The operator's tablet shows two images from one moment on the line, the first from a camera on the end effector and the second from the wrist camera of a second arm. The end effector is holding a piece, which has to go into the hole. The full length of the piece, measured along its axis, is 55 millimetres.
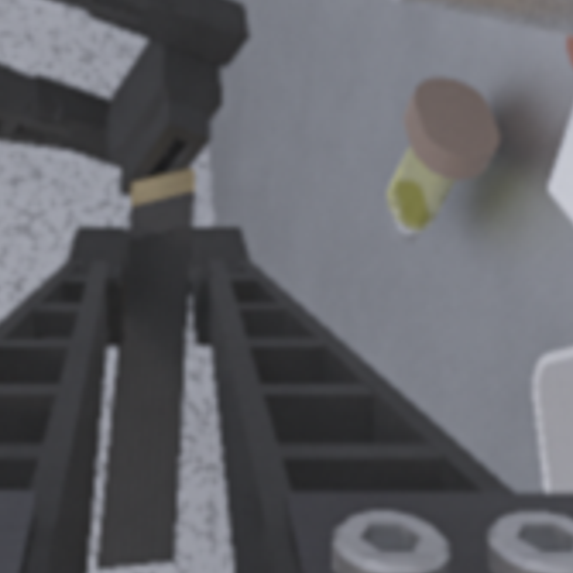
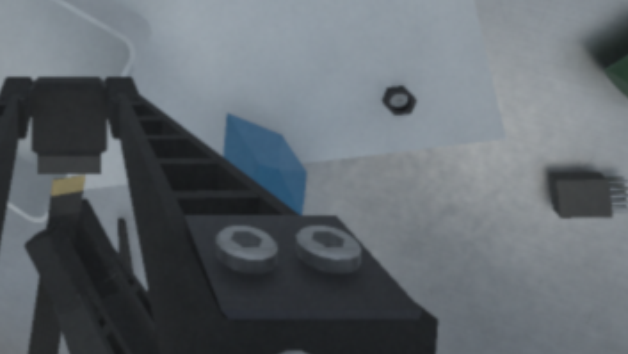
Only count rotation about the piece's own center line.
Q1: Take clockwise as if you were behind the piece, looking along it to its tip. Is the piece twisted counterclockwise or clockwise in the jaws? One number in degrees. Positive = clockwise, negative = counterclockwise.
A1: -27
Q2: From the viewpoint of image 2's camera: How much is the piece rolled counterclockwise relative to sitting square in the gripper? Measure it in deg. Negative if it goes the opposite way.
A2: -27
